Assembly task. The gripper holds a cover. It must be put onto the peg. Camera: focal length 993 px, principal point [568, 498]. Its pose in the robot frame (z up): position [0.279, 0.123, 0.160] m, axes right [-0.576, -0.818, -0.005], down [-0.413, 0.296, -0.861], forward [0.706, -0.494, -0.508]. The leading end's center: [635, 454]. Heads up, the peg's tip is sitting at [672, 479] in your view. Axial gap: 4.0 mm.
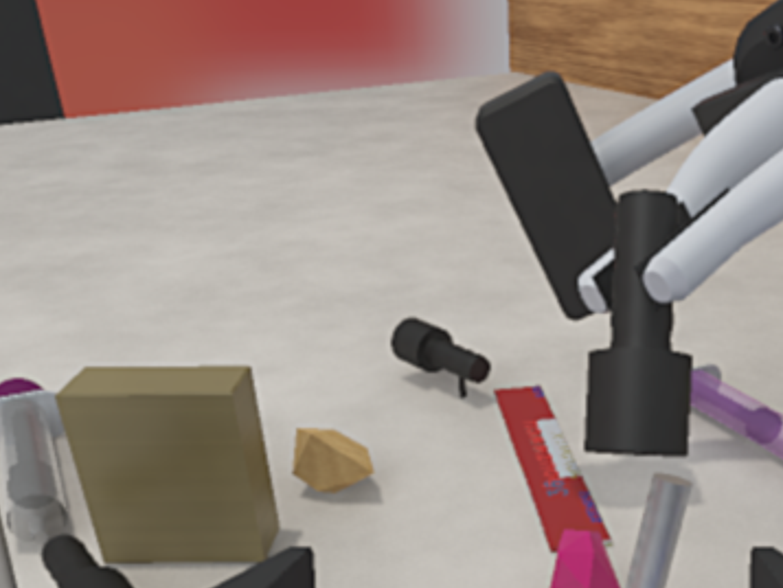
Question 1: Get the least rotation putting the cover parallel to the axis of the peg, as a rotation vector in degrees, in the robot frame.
[0, -15, -6]
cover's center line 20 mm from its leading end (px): [641, 338]
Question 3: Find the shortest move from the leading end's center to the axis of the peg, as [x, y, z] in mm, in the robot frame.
[-0.6, -9.4, -3.3]
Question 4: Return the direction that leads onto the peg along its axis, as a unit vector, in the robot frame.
[-0.09, 0.34, -0.94]
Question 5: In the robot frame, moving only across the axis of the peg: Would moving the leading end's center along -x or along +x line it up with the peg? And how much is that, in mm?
1 mm -x
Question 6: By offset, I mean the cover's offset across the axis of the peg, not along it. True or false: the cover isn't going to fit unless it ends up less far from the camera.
False
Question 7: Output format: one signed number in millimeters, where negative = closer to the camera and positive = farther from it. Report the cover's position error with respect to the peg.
-7
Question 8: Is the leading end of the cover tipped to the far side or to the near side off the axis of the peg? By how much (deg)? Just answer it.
12° to the near side
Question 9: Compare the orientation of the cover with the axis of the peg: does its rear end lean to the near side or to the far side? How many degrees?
12° to the far side
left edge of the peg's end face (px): [653, 474]
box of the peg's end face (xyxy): [653, 473, 692, 485]
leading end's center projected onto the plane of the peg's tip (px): [630, 476]
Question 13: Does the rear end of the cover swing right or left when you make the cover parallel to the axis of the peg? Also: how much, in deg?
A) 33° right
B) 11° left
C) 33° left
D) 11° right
D
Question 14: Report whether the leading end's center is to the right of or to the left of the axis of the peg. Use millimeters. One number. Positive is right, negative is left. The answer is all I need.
-7
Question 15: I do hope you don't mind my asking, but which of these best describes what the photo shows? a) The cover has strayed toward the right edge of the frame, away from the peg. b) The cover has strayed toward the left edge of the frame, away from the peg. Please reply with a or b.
b
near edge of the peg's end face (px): [672, 483]
